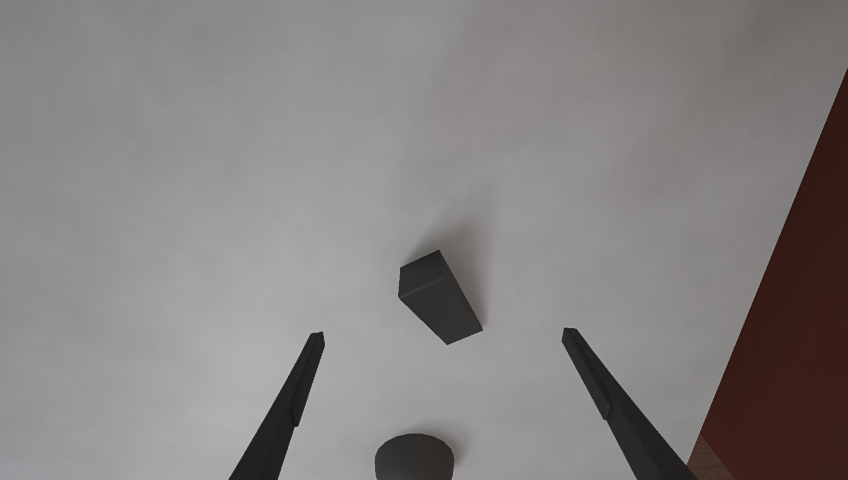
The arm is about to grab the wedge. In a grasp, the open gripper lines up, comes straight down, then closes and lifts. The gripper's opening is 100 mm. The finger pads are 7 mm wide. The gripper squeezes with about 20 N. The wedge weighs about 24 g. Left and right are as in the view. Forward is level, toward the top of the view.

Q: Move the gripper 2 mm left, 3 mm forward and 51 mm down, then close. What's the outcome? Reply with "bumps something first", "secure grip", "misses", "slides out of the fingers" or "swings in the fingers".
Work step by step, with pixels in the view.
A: Open fingertips: (340, 271) and (524, 268)
Their height above the table: 14 mm
Way in: clear.
The fingers overlap it by 17 mm from their tips.
They meet a corner or a slope.
That's too steep for friction to hold.
Answer: slides out of the fingers

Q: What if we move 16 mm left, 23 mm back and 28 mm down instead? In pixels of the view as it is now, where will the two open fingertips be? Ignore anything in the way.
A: (310, 338) and (504, 334)

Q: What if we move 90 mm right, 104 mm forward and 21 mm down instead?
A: (558, 61) and (836, 59)

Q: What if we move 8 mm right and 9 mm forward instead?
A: (340, 320) and (584, 315)
